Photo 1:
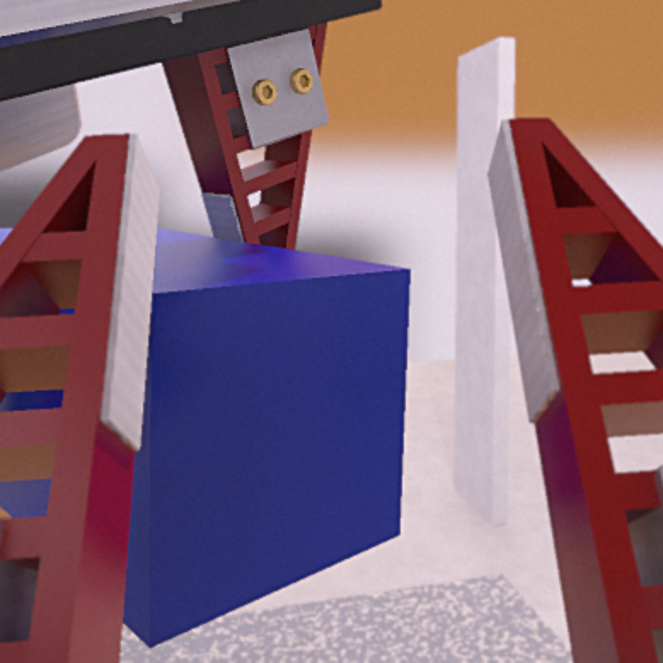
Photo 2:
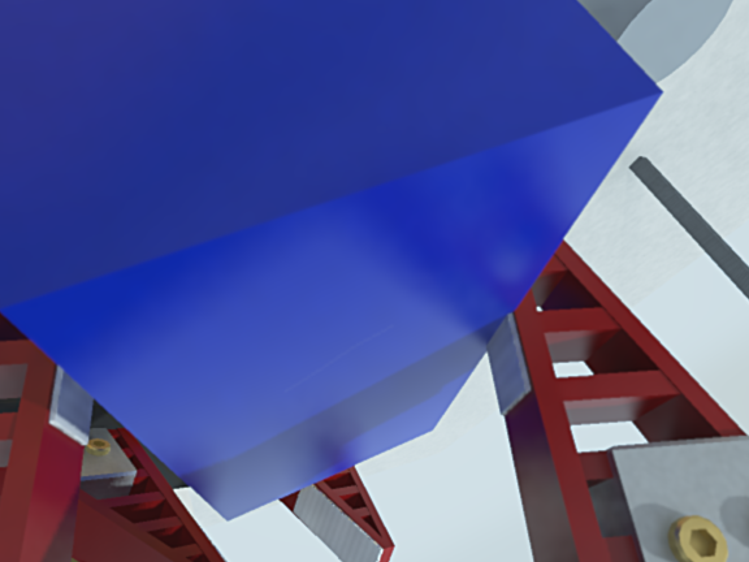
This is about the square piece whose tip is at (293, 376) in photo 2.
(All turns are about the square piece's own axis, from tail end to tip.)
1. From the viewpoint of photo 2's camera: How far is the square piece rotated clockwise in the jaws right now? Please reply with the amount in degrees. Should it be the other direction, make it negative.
-19
